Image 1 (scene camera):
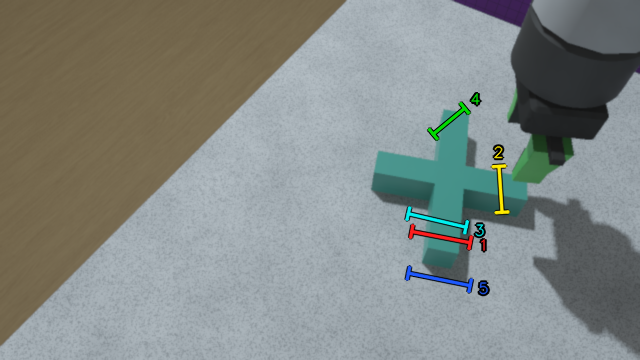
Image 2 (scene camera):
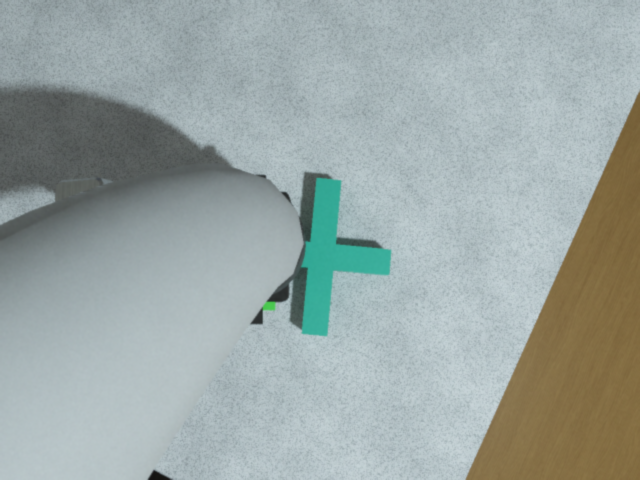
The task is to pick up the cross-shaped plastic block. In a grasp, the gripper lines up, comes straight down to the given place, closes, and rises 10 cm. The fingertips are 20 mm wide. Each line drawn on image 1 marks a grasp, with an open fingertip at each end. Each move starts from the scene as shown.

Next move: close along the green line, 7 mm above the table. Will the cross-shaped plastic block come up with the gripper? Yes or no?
No

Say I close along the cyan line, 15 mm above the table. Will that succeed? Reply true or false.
true

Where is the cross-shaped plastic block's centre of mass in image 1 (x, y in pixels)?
(446, 183)

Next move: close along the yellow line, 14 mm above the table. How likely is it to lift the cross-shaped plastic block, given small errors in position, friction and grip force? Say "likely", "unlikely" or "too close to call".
likely

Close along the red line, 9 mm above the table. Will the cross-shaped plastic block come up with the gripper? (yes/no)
yes
